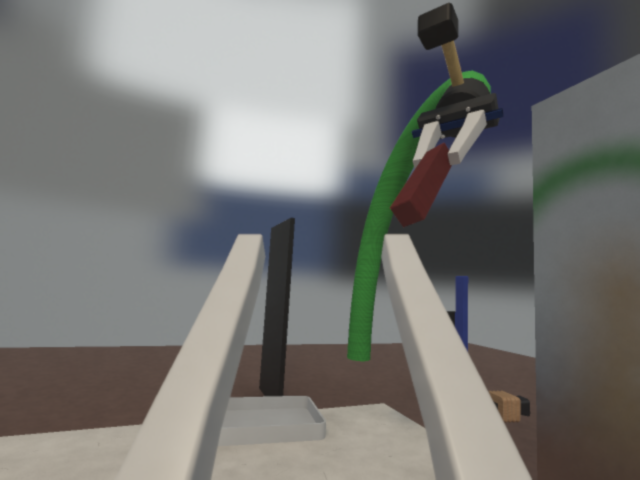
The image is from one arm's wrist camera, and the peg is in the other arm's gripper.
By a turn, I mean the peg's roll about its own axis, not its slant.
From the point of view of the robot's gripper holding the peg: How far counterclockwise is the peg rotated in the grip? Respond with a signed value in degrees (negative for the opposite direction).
-17
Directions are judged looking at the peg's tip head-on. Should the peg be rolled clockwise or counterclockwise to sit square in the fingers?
Clockwise
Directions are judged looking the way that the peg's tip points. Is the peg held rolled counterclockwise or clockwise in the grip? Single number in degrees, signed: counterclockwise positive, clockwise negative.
-17
